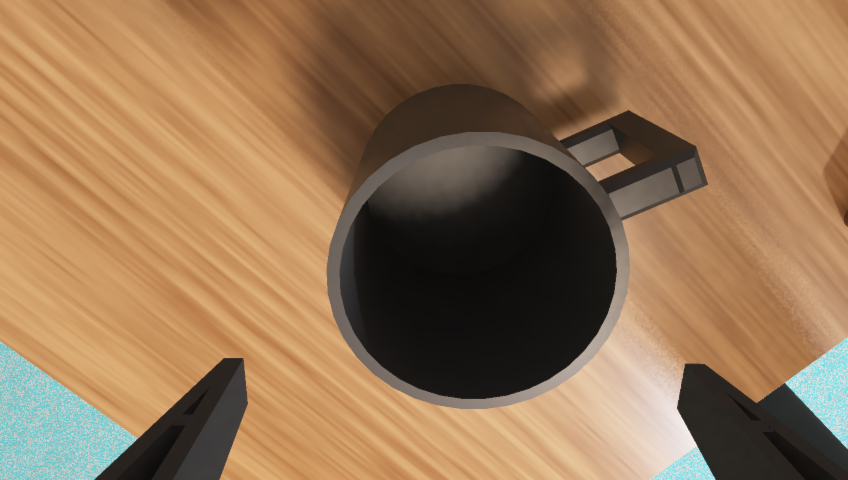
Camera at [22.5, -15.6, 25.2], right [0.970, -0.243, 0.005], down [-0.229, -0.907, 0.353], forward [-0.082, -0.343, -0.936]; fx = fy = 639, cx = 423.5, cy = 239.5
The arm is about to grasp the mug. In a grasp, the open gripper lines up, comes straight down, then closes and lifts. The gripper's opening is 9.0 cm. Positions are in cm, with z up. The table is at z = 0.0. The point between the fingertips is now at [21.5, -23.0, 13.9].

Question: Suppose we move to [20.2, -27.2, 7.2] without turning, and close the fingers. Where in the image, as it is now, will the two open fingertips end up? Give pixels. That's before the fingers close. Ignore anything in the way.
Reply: [304, 380] and [576, 383]

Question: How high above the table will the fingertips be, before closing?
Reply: 7.2 cm

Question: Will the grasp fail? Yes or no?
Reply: Yes
